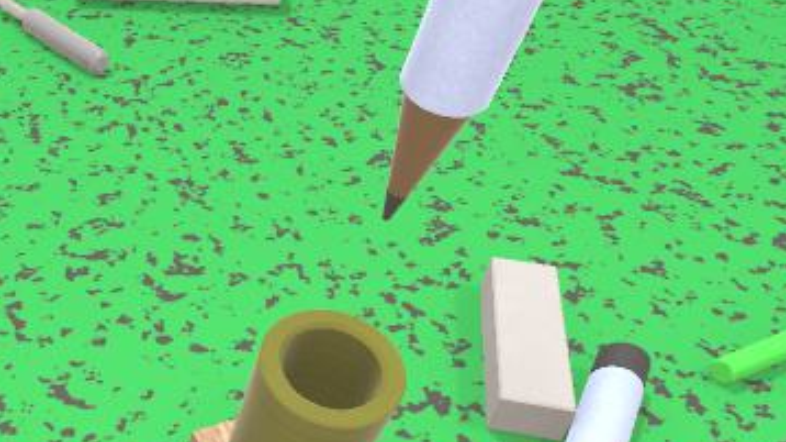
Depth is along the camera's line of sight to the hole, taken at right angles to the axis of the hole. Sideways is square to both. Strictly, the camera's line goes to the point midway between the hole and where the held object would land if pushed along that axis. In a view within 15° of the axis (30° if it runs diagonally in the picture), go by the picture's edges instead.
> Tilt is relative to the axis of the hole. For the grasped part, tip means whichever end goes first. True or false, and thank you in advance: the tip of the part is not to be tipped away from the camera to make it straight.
True
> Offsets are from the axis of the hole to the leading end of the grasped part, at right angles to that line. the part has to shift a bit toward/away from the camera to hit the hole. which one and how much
toward, 4.7 mm
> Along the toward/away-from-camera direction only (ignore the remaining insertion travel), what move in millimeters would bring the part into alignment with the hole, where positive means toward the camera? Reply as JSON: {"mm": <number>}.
{"mm": 4.7}
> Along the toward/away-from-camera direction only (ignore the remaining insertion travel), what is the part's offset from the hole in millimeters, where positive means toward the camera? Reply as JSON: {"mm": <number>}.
{"mm": -4.7}
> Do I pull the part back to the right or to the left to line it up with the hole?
right
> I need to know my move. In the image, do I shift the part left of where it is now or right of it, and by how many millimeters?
Right of it, 2.2 mm
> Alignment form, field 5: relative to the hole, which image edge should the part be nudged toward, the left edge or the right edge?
Right edge
